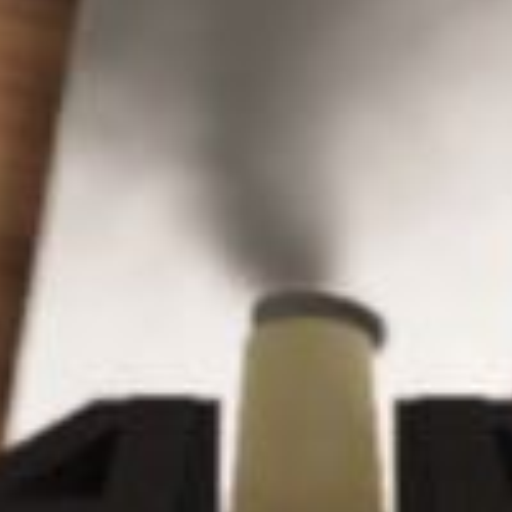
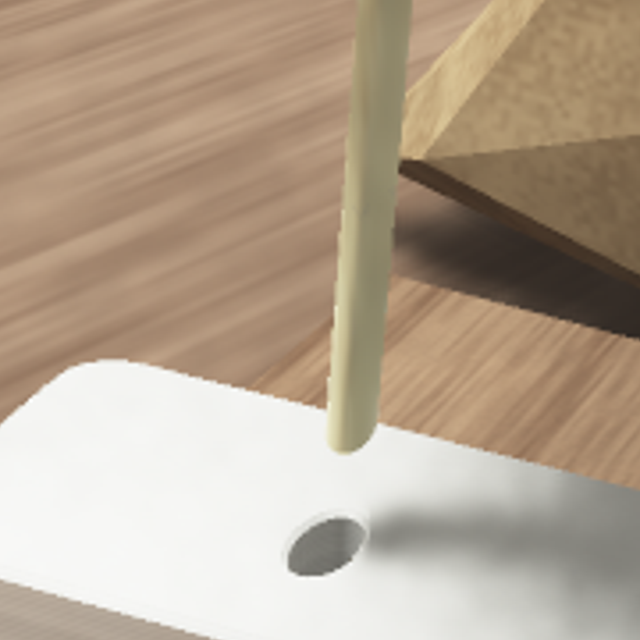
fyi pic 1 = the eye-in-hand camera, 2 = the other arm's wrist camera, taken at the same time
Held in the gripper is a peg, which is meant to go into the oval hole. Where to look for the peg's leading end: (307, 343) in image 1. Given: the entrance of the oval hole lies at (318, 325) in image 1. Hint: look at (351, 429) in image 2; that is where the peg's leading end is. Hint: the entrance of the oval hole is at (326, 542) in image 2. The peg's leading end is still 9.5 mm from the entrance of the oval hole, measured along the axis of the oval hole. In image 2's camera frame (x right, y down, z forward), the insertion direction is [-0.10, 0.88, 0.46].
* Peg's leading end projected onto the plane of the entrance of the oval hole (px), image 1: (307, 310)
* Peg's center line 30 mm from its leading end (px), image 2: (381, 46)

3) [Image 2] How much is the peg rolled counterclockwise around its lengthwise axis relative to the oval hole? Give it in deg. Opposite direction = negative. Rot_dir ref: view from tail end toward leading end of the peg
11

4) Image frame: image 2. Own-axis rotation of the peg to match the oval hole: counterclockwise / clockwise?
Clockwise

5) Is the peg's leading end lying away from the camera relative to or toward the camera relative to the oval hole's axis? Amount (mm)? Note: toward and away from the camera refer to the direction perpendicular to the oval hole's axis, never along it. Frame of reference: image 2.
Away, 0.6 mm

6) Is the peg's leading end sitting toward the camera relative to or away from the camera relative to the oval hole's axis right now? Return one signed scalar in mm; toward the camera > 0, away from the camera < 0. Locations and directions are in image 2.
-0.6
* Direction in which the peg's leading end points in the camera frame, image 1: [0.00, -0.28, 0.96]
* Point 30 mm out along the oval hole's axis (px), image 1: (320, 447)
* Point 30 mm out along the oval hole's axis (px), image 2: (354, 175)

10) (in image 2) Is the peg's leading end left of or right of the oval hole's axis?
Right

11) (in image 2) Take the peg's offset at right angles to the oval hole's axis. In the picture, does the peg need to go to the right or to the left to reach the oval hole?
It needs to go to the left.
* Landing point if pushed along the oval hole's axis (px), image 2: (342, 539)
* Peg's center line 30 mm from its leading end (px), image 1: (307, 476)

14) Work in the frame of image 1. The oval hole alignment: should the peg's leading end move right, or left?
Right

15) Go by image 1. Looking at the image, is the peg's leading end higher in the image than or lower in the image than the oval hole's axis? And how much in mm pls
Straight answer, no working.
Higher, 1.1 mm

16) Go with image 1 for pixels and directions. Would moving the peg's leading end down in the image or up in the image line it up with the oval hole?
Down
